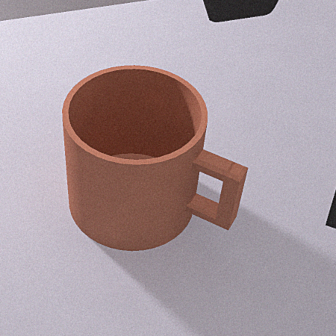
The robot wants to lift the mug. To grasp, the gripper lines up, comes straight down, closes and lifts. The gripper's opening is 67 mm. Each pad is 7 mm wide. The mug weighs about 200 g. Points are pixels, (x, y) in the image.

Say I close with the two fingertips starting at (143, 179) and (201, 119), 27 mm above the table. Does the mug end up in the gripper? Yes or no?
Yes
